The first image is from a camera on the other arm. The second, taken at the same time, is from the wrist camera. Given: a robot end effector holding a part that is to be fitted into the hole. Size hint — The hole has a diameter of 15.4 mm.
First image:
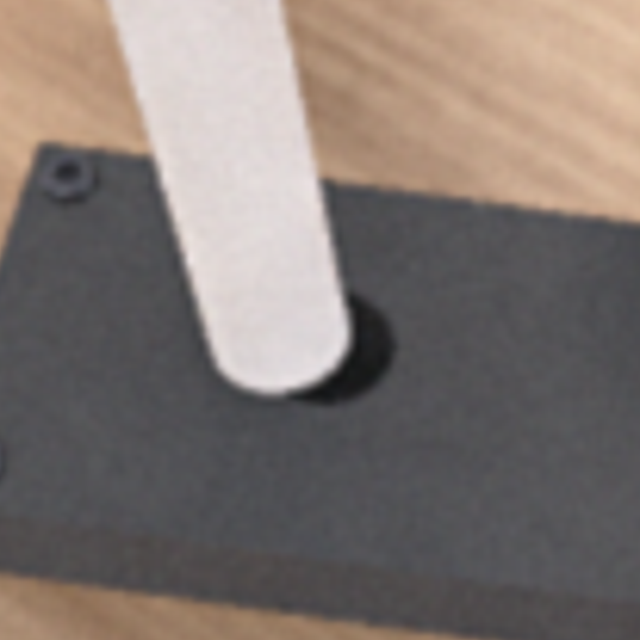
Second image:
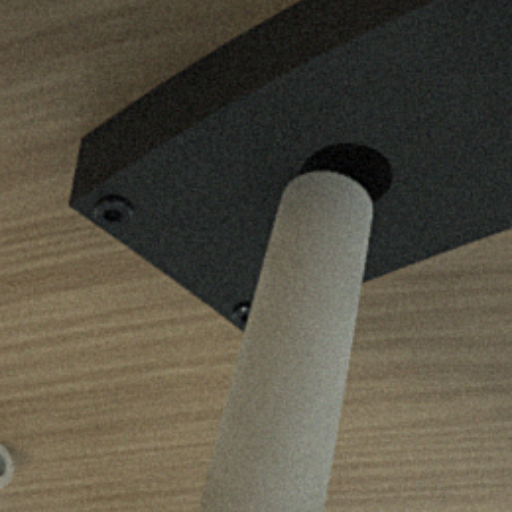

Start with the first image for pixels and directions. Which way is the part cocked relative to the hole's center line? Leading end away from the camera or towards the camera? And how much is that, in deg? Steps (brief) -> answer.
Leading end at [281, 339]
30 mm back along its center line: [231, 141]
If it were straight, that would be at [251, 186]
The difference has a component of 52.0 px away from the camera
At about 8.16 px/mm, that's 52.0 / 8.16 = 6.4 mm
Its rear end leans asin(6.4 / 30) = 12° that way, so its leading end points towards the camera
So: Towards, 12 degrees
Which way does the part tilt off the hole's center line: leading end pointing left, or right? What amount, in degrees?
Right, 2 degrees
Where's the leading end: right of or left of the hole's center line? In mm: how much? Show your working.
Leading end at [281, 339], hole at [329, 346]
Gap along the axis ≈ 3.0 mm
Pushed straight in, it lands at [283, 352]
Its miss has a component of 45.9 px left
Scale that way ≈ 8.85 px/mm
Offset = 45.9 / 8.85 = 5.2 mm
So: Left, 5.2 mm
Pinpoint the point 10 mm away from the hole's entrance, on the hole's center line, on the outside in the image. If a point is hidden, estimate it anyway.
[322, 301]
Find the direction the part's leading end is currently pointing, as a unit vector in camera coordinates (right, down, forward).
[0.04, 0.65, 0.76]
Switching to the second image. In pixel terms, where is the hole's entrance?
[346, 177]
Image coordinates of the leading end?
[326, 207]
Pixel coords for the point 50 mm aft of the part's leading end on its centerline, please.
[272, 458]
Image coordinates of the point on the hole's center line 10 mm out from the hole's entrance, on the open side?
[351, 220]
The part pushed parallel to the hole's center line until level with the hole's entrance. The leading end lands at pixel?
[325, 194]
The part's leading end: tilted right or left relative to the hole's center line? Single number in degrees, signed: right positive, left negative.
11
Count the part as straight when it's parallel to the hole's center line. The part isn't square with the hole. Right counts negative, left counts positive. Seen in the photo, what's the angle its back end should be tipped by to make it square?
-11°
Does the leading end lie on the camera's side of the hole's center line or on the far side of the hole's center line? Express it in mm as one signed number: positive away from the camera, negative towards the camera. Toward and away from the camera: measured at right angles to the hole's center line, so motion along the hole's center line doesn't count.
3.7
